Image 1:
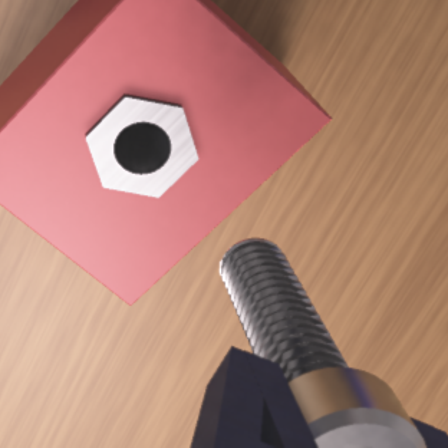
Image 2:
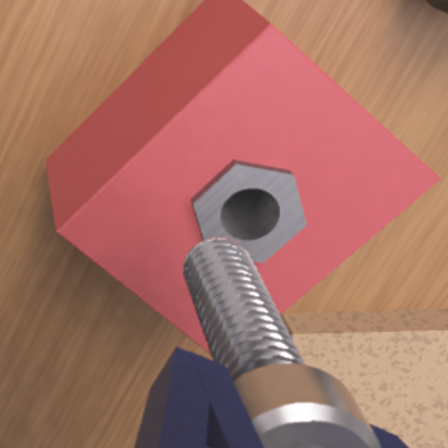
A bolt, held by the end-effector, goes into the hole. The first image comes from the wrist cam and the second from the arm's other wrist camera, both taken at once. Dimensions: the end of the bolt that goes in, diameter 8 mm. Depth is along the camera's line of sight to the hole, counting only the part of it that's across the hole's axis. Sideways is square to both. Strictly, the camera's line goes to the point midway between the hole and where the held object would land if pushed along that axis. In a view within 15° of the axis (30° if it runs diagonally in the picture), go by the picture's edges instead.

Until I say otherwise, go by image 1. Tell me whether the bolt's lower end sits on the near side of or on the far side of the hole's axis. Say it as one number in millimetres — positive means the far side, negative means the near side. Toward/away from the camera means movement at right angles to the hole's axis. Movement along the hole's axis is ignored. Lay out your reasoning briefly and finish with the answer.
Image 1: leading end at [252, 264], hole at [142, 148]
Image 2: leading end at [216, 266], hole at [250, 214]
Let g be the gap along the axis, d the offset away from image 1's camera, and s the offset to the right in image 1
s ≈ 8.3 mm
In image 1 it looks 16.2 mm out along the axis: 0.44 g + 0.9 d - 0.08 s = 16.2
In image 2 it looks 3.3 mm out along the axis: 0.57 g - 0.81 d - 0.17 s = 3.3
Solving: g = 20.6 mm, d = 8.7 mm
Answer: 8.7

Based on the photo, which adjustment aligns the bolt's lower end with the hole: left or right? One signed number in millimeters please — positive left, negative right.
8.3

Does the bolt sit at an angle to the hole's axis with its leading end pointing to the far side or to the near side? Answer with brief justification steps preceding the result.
Leading end at [252, 264]
20 mm back along its center line: [314, 392]
If it were straight, that would be at [306, 389]
The difference has a component of 5.1 px to the far side
At about 8.82 px/mm, that's 5.1 / 8.82 = 0.6 mm
Its back end leans asin(0.6 / 20) = 2° that way, so its leading end points to the near side
Answer: Near side

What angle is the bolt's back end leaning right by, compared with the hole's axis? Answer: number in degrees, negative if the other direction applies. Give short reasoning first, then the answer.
Leading end at [252, 264]
20 mm back along its center line: [314, 392]
If it were straight, that would be at [306, 389]
The difference has a component of 6.3 px right
At about 10.97 px/mm, that's 6.3 / 10.97 = 0.6 mm
Its back end leans asin(0.6 / 20) = 2° that way, so its leading end points left
Answer: 2
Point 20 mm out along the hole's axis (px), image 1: [161, 221]
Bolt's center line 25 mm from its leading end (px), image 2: [288, 435]
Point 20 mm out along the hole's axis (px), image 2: [304, 303]
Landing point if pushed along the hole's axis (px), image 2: [175, 180]
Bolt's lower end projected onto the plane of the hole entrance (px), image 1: [216, 182]
